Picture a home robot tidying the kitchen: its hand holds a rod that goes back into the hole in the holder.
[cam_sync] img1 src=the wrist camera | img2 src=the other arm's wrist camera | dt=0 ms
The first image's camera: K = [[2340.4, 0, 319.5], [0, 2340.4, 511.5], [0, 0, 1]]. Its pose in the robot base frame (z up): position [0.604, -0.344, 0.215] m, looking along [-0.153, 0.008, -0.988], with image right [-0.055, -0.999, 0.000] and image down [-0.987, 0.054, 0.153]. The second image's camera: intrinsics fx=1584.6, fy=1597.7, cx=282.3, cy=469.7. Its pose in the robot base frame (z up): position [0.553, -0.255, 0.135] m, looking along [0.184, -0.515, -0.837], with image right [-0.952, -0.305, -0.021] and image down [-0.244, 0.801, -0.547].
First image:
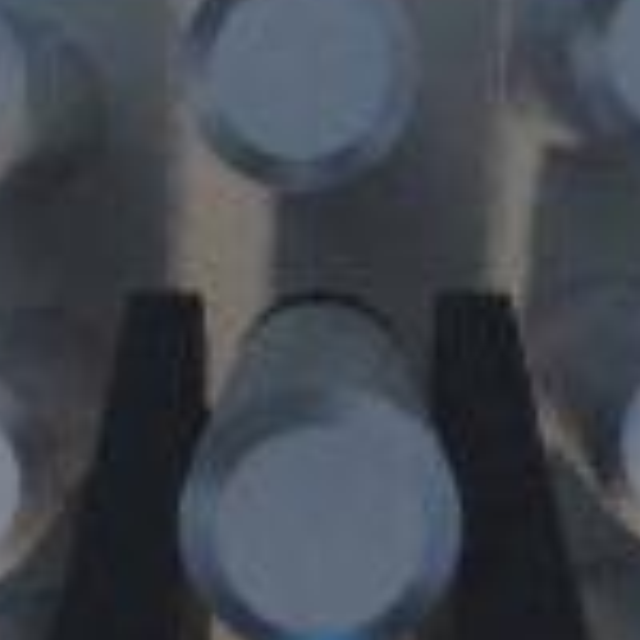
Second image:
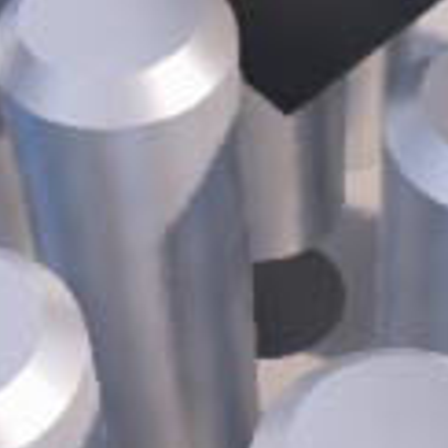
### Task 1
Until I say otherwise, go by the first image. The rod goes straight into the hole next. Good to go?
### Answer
Yes. It's lined up and straight, so push it straight in.
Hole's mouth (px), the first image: [320, 379]
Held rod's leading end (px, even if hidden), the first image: [319, 392]
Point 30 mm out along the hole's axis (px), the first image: [320, 420]
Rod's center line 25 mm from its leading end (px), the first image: [319, 430]
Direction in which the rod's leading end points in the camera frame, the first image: [0.00, -0.15, 0.99]
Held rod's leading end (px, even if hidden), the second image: [261, 210]
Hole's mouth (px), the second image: [266, 295]
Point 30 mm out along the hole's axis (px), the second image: [254, 42]
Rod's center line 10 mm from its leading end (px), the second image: [257, 125]
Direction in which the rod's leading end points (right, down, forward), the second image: [0.02, 0.55, 0.84]
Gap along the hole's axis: 11.4 mm
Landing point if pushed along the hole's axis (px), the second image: [265, 295]
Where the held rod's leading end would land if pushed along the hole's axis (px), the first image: [319, 378]
